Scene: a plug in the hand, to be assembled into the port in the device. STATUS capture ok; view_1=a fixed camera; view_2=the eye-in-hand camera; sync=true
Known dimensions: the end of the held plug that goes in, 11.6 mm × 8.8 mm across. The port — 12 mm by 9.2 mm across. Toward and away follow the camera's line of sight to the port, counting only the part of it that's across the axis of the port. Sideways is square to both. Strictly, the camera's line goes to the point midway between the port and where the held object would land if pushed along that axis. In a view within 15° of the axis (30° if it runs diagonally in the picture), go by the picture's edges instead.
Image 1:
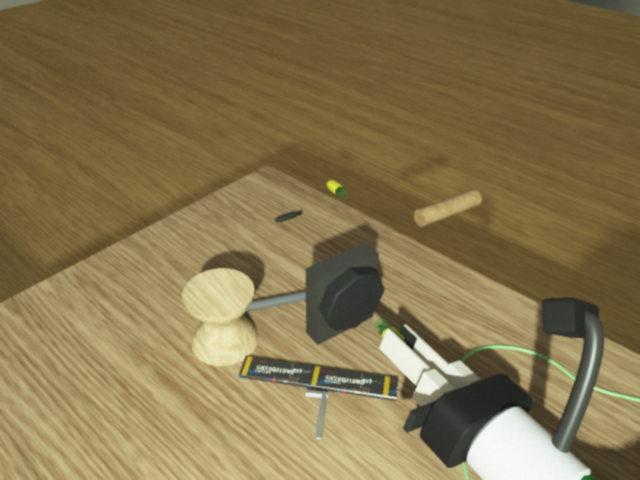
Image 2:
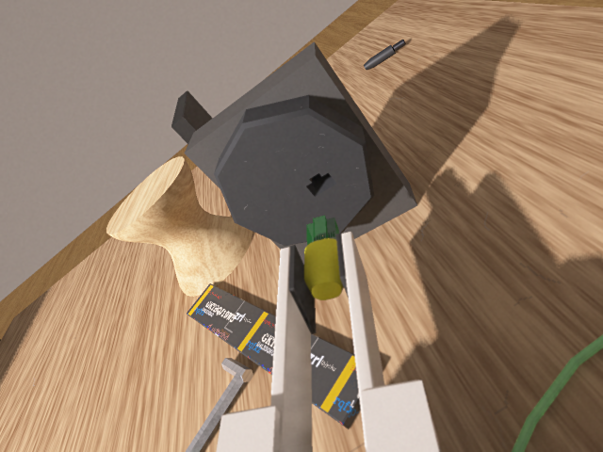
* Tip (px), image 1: [378, 322]
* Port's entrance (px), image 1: [365, 304]
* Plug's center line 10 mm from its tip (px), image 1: [384, 328]
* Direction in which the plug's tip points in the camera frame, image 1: [-0.56, -0.52, 0.65]
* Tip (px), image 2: [322, 226]
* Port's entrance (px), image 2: [321, 185]
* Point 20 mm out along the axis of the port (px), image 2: [322, 211]
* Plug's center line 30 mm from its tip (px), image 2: [326, 279]
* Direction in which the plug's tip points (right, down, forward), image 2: [0.00, -0.61, 0.79]
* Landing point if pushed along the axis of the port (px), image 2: [320, 192]
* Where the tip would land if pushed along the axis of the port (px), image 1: [362, 307]
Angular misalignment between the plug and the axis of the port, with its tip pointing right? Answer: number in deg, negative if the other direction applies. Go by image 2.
0
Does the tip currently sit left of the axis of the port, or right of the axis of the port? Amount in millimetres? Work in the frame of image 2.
Left, 0.4 mm
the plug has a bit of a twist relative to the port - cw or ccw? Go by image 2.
cw
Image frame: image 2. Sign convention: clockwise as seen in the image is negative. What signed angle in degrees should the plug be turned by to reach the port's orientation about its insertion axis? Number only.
18
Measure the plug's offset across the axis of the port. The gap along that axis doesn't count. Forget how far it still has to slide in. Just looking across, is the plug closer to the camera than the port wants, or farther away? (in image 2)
farther away
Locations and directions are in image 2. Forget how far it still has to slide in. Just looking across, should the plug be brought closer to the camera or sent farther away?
closer
